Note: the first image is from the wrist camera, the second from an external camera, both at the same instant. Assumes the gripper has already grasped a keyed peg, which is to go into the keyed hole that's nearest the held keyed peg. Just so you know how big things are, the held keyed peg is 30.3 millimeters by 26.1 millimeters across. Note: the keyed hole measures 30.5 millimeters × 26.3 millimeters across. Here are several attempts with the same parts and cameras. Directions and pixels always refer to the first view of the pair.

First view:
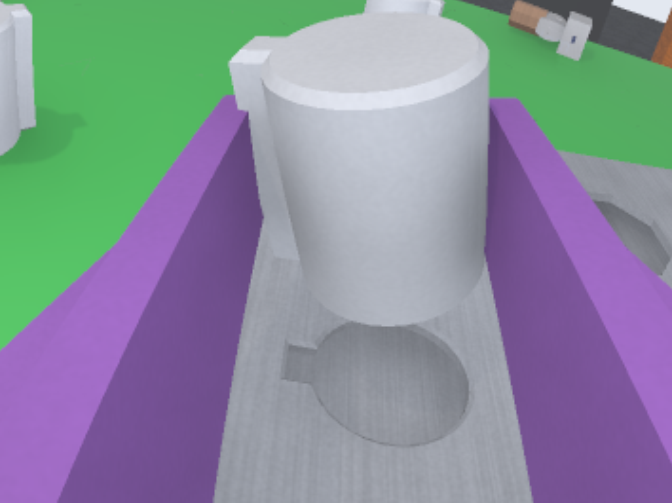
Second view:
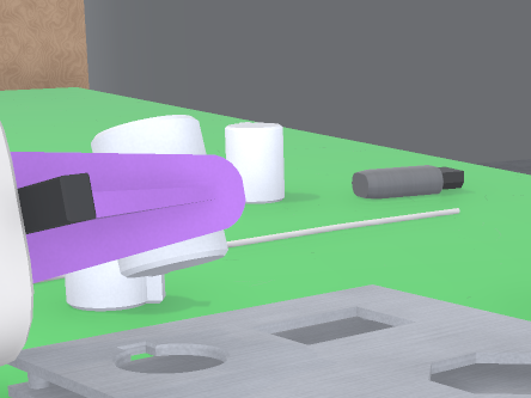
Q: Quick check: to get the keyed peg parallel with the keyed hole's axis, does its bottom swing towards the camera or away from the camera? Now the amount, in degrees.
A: 7 degrees towards

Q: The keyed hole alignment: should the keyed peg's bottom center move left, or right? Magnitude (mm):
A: 6.6 mm right

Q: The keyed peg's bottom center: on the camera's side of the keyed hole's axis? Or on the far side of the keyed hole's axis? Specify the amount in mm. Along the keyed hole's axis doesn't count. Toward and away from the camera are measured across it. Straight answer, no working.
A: 3.7 mm to the far side
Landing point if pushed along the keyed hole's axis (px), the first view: (363, 344)

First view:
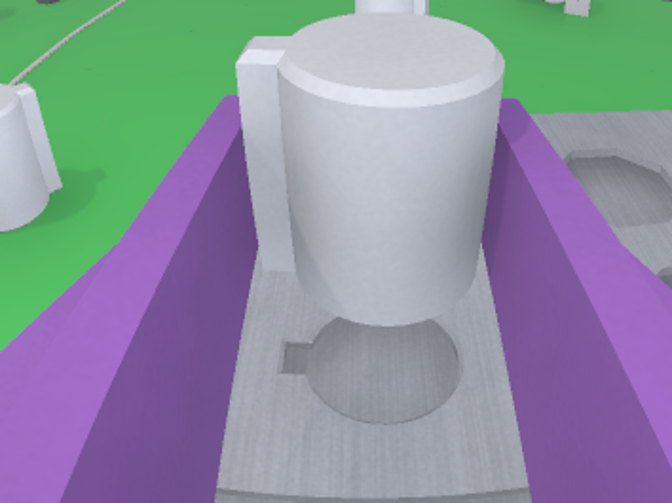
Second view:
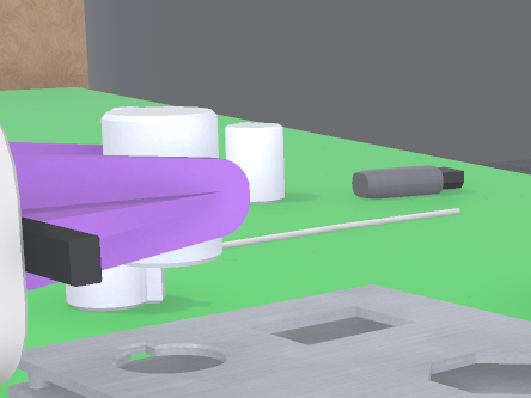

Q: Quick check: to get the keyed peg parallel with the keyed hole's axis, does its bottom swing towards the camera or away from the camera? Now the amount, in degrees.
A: 0 degrees

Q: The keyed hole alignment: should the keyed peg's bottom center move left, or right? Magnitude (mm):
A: 0.0 mm

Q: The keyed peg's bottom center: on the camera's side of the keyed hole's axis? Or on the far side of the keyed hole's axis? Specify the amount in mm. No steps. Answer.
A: 0.0 mm
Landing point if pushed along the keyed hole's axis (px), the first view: (383, 357)
